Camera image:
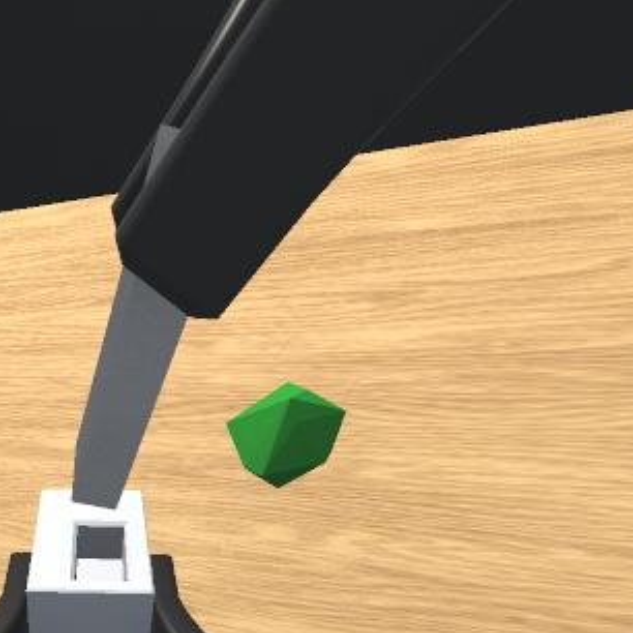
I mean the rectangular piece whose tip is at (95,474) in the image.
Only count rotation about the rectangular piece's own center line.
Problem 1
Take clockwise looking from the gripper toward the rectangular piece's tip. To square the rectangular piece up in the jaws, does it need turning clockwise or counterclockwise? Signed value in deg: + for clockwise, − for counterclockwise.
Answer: 1
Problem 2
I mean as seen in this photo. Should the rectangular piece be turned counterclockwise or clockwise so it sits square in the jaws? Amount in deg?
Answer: clockwise, 1°
